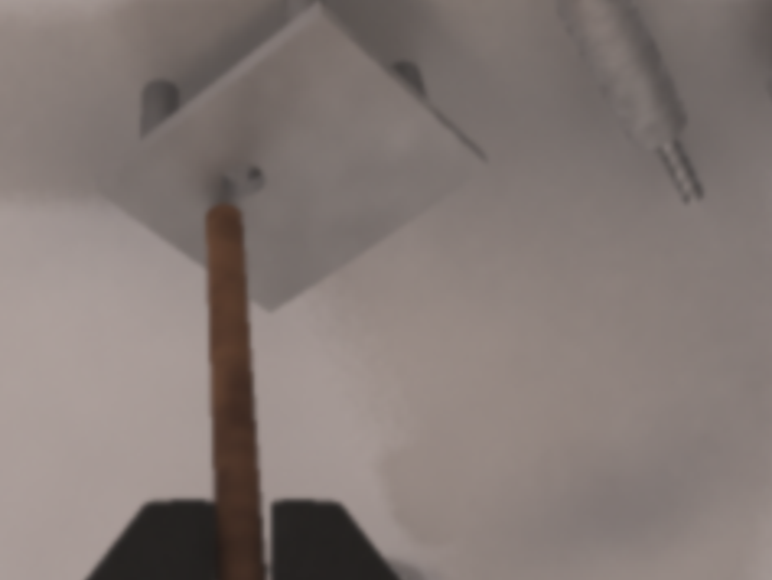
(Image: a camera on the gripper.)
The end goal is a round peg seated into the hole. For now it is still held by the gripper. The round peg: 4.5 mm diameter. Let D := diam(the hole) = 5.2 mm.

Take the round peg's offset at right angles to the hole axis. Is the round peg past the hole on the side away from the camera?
Yes
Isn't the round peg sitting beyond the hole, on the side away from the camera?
Yes
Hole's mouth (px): (243, 180)
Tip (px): (224, 216)
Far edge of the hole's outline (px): (244, 196)
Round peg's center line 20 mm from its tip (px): (229, 341)
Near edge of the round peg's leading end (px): (223, 202)
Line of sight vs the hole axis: 41 deg
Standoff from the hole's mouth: 2.0 mm
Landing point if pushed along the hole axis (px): (223, 204)
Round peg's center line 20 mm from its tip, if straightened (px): (229, 341)
